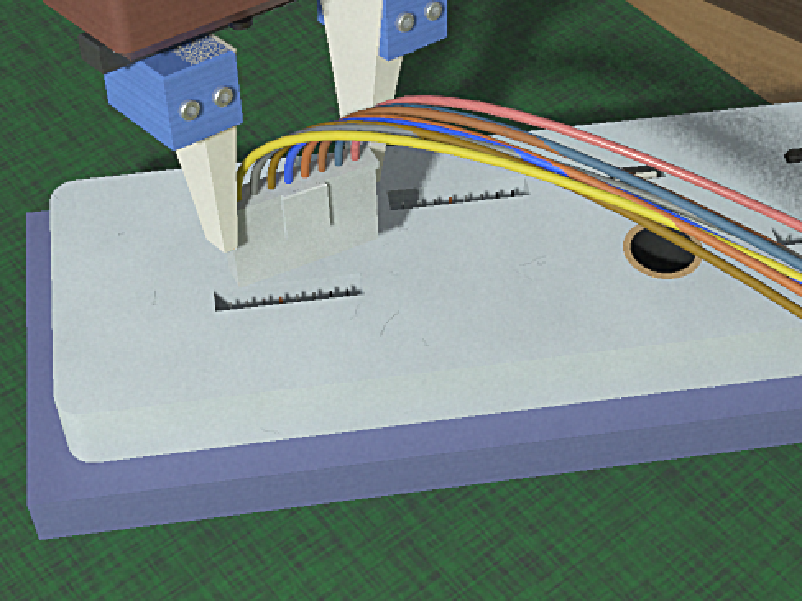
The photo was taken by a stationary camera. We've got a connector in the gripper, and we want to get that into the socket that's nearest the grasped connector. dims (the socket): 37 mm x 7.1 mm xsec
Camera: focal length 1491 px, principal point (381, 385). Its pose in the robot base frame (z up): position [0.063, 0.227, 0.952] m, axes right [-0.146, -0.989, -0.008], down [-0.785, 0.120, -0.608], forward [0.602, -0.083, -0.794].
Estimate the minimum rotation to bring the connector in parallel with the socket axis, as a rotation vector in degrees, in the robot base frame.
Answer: [1, 0, 0]

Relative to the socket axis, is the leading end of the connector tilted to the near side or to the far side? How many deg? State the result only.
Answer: 0 degrees

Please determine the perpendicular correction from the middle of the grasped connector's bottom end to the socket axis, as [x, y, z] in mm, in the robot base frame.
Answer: [-1.3, 4.7, 0.0]

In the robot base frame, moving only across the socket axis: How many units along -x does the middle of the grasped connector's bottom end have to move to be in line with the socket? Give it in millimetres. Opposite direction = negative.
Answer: 1.3

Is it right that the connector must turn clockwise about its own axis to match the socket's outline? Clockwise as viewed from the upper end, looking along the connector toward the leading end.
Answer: Yes

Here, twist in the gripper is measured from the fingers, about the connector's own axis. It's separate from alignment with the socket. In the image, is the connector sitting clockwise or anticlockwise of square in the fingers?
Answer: clockwise

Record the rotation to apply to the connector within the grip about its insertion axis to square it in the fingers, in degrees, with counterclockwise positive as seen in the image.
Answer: +13°

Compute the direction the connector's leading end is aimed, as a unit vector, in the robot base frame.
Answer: [-0.01, -0.02, -1.00]

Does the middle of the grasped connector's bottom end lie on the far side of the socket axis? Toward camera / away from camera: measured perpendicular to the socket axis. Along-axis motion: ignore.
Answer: Yes

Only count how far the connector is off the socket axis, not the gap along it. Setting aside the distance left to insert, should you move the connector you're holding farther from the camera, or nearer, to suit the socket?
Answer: Nearer

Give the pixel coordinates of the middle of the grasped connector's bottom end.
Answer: (304, 254)

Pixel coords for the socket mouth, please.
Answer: (288, 292)

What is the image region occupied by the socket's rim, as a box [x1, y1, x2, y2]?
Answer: [213, 273, 364, 311]

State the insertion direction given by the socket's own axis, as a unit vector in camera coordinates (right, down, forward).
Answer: [0.01, 0.61, 0.79]

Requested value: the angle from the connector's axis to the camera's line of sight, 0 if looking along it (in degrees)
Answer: 43 degrees

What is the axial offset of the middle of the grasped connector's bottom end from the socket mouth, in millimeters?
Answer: 11.7 mm

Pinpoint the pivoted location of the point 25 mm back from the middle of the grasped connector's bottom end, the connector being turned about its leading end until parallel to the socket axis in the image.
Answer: (299, 181)

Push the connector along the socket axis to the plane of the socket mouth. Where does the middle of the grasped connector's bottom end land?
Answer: (306, 286)

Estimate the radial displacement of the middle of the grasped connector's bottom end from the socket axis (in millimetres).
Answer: 4.9 mm
